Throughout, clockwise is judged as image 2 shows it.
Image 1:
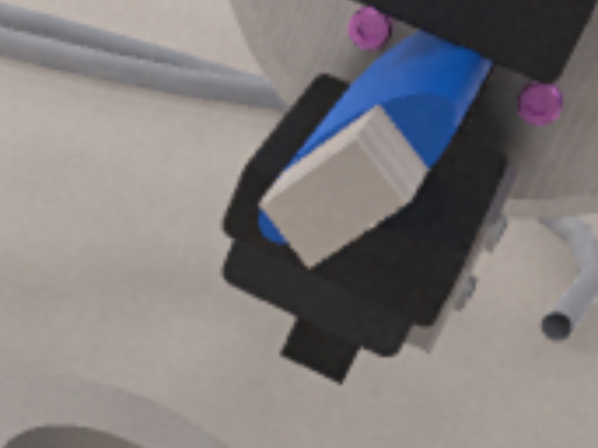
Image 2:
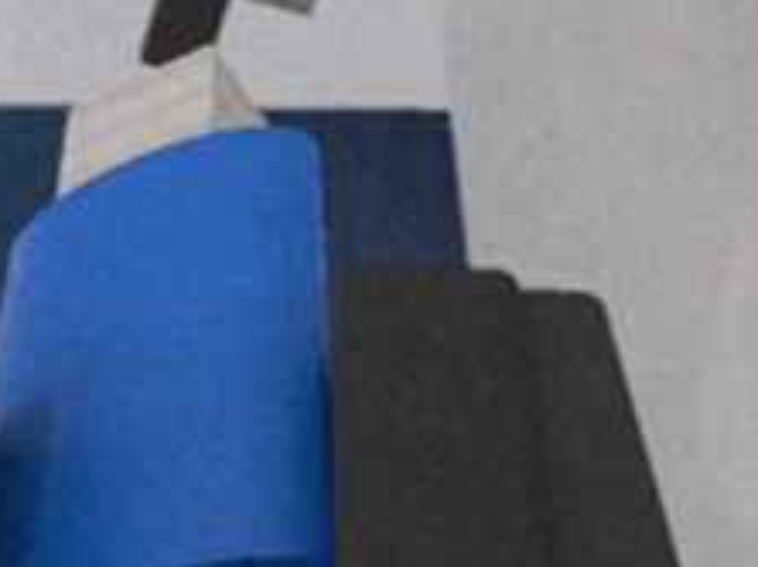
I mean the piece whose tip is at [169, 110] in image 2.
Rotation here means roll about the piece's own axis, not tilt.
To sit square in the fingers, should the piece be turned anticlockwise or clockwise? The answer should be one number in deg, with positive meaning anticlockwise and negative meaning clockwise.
-29
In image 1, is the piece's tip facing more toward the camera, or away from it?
Toward
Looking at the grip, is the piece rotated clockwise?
No
